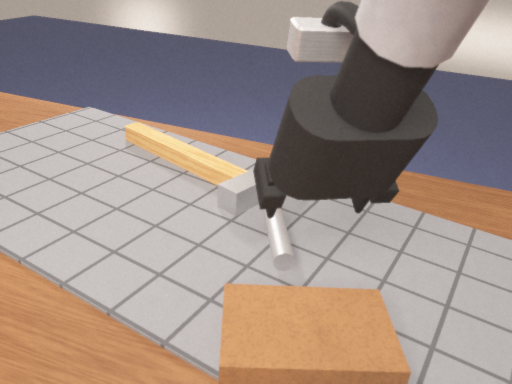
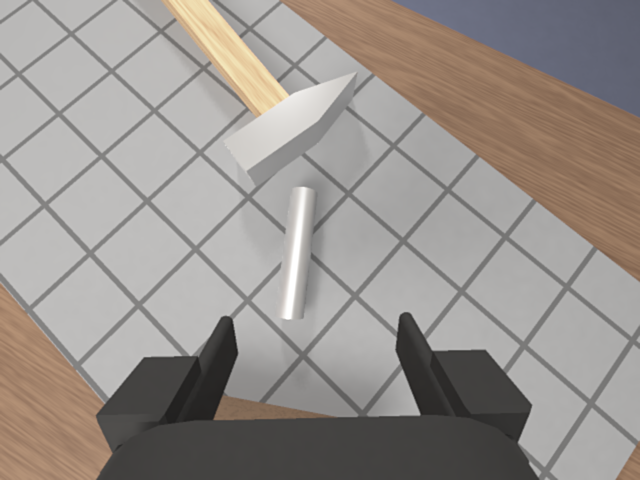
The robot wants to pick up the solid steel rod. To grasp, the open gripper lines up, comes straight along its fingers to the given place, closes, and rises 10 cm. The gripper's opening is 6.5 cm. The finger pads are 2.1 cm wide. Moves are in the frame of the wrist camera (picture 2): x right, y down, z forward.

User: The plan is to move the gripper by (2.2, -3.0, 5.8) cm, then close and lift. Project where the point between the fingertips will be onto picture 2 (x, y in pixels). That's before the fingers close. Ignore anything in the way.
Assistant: (351, 253)

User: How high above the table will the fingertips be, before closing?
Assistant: 1.0 cm

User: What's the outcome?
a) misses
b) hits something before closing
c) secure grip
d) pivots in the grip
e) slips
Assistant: b

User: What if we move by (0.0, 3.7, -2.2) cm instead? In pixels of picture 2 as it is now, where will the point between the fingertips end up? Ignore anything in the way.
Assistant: (315, 475)

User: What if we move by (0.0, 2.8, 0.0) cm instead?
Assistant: (316, 401)
